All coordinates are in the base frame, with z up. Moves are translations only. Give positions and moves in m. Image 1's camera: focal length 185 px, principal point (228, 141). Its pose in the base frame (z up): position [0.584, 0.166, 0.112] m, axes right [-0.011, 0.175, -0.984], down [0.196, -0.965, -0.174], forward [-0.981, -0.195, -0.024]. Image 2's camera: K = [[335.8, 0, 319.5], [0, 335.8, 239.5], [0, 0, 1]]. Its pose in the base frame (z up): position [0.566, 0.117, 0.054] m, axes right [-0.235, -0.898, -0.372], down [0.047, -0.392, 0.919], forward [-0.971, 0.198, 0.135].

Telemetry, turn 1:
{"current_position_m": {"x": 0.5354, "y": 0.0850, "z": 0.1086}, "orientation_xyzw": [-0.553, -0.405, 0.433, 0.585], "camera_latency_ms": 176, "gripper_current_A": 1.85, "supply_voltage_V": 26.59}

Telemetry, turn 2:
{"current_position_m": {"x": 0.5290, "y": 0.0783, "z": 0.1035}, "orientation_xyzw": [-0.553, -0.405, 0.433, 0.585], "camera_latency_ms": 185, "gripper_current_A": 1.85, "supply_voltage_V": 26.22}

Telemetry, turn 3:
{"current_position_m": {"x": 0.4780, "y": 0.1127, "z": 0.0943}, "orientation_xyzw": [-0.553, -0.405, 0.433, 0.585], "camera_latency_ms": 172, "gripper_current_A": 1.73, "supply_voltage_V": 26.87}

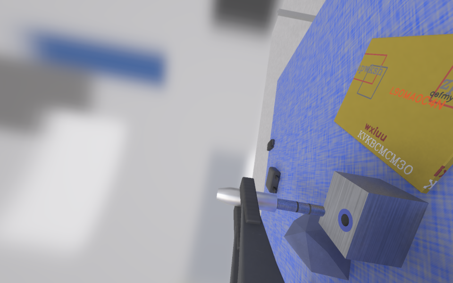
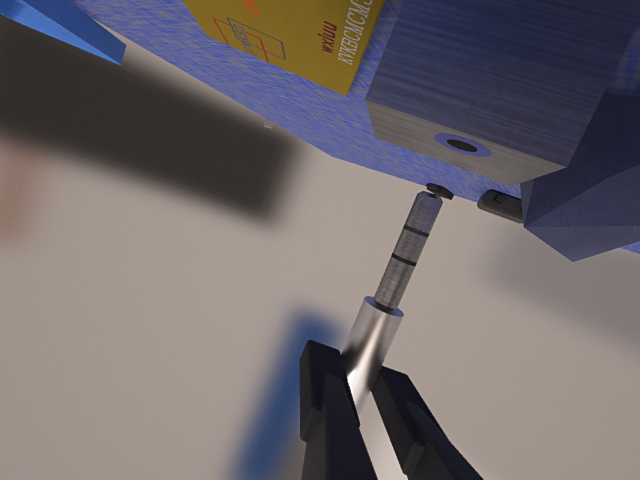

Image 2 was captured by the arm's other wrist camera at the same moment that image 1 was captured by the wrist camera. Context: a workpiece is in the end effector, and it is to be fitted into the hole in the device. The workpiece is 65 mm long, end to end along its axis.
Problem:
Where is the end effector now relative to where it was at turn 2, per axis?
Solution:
{"x": -0.0510, "y": 0.0344, "z": -0.0092}

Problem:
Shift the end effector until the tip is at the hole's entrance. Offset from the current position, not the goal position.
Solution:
{"x": 0.0032, "y": -0.0016, "z": -0.0120}
